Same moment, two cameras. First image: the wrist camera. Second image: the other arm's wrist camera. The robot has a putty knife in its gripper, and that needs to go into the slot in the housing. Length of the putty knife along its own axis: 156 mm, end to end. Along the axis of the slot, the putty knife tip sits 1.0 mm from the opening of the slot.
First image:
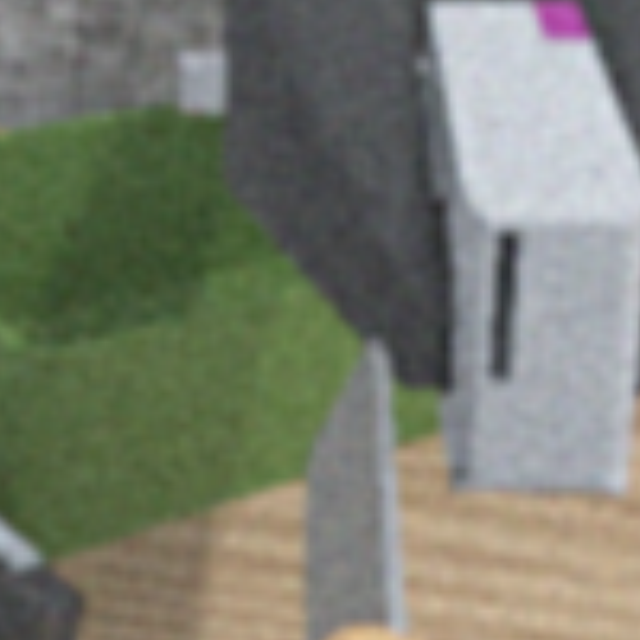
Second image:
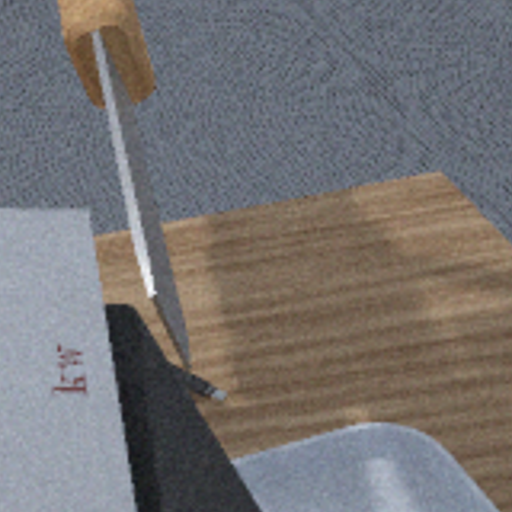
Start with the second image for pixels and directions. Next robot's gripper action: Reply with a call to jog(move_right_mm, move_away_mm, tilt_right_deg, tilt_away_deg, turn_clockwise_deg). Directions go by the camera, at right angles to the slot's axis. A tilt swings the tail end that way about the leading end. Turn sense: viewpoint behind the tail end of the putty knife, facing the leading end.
jog(-16.4, -14.5, 0, 1, -24)
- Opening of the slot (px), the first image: (504, 307)
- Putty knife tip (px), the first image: (345, 392)
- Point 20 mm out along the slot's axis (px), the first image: (517, 377)
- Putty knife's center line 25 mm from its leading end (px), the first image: (347, 485)
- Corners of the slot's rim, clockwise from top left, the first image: (496, 228), (521, 229), (511, 383), (487, 383)
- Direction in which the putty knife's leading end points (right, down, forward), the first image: [0.03, -0.42, 0.91]
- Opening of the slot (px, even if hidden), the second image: (44, 276)
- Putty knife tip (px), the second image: (170, 333)
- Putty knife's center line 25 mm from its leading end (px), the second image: (146, 221)
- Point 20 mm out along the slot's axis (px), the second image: (36, 188)
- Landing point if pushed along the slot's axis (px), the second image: (172, 338)
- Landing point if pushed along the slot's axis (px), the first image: (345, 389)
